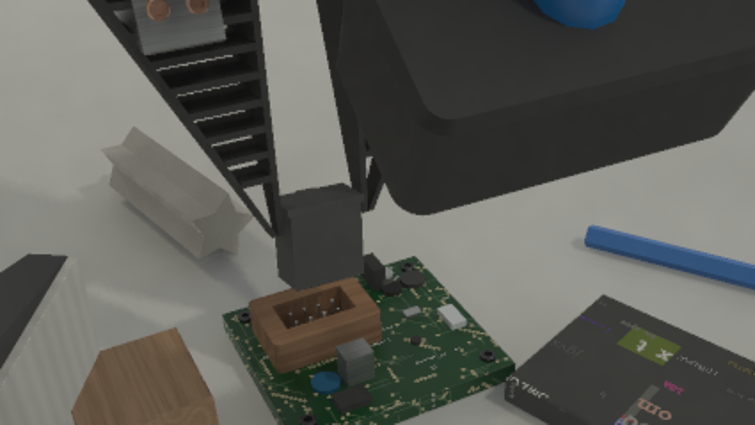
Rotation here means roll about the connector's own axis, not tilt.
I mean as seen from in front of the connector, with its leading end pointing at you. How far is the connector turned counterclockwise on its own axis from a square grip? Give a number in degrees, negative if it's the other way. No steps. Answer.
-6
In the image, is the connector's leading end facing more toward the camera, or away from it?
away
